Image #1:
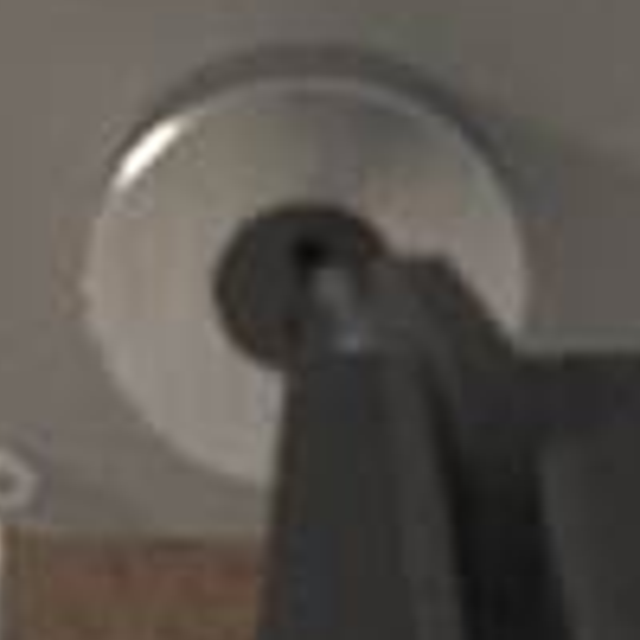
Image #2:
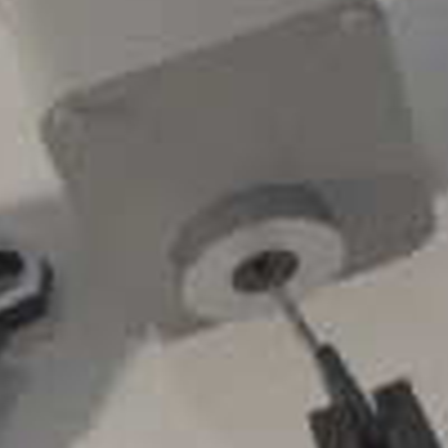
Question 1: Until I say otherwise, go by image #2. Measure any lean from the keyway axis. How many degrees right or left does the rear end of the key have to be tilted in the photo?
9° left.
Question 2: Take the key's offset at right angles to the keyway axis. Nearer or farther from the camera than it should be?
nearer
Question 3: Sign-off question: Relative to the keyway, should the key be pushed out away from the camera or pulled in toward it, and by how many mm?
Out away from the camera, 0.9 mm
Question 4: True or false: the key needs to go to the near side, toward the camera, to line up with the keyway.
False
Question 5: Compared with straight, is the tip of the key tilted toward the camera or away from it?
The tip is tilted 7° away from the camera.
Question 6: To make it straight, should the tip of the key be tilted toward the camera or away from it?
The tip should be tilted 7° toward the camera.
